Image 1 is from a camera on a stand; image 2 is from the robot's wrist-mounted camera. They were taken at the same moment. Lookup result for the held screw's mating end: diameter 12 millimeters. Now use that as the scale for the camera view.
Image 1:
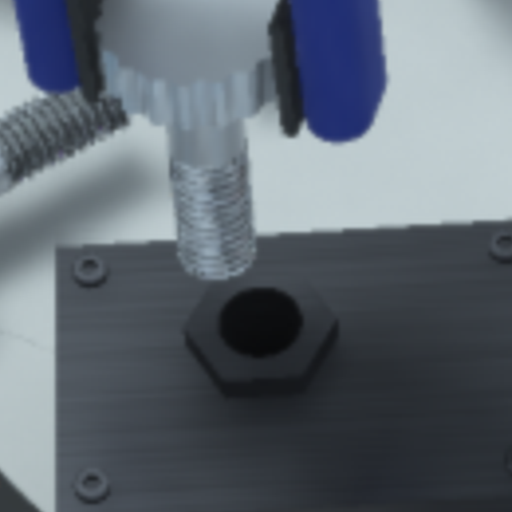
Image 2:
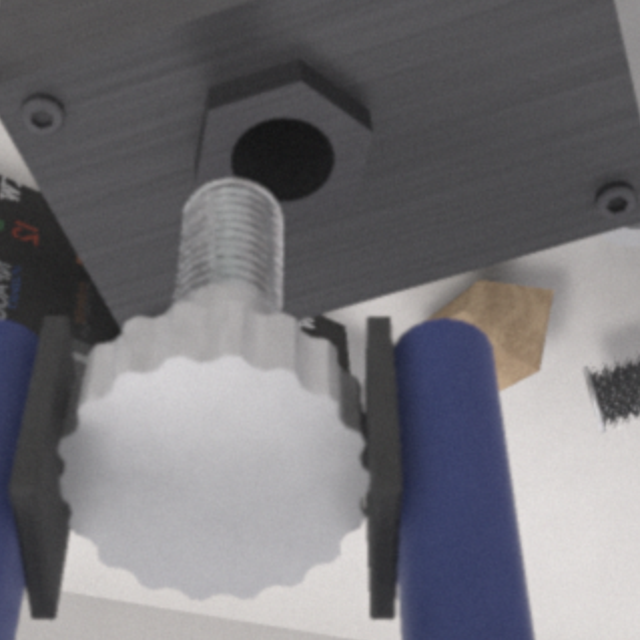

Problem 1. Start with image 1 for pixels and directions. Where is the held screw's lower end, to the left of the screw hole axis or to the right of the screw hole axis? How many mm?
Left, 5 mm
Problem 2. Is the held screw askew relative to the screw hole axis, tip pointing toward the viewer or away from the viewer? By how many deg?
Toward, 9°
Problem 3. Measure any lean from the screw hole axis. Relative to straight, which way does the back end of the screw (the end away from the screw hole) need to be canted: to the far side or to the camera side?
Camera side
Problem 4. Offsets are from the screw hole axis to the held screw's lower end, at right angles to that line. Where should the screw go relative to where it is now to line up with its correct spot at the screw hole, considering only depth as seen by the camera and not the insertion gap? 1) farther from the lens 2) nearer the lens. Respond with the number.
2
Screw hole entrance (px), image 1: (260, 322)
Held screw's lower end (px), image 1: (217, 253)
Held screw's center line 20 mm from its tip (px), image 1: (208, 158)
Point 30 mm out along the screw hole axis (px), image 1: (248, 206)
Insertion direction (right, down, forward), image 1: [0.07, 0.65, 0.75]
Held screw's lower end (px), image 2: (233, 220)
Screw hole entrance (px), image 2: (282, 160)
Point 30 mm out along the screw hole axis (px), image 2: (293, 324)
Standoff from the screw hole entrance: 14 mm
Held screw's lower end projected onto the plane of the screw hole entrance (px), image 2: (231, 151)
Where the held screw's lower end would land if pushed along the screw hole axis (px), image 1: (223, 304)
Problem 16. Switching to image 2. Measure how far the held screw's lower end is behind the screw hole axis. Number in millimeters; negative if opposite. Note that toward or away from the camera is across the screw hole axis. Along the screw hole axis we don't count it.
-2
